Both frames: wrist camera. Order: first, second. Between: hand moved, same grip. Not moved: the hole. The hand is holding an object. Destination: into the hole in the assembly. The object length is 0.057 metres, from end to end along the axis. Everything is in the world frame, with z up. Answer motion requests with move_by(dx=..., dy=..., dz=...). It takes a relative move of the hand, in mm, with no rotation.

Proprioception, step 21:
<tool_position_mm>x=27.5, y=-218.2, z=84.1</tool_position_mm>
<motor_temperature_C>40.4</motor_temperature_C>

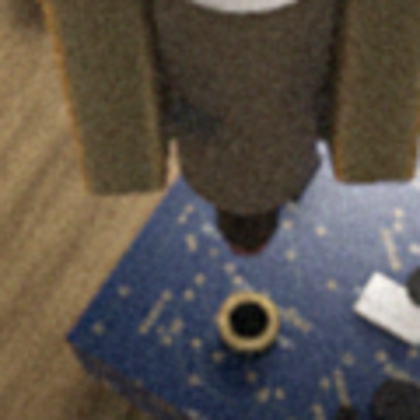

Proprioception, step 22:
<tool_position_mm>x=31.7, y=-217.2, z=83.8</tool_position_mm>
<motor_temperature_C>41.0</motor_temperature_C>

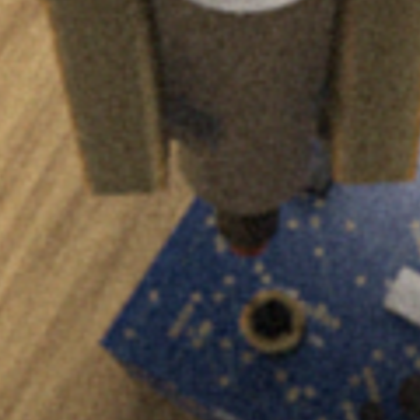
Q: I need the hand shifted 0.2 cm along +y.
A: move_by(dx=0.0, dy=2.0, dz=0.0)
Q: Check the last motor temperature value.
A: 41.0 C
